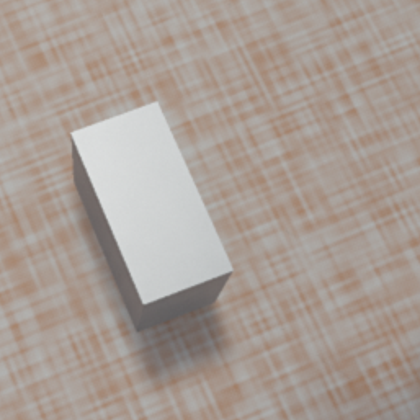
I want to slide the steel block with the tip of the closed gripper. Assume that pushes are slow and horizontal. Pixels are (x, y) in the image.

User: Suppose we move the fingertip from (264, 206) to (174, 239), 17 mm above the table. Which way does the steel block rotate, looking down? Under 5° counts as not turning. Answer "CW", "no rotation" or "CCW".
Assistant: CW
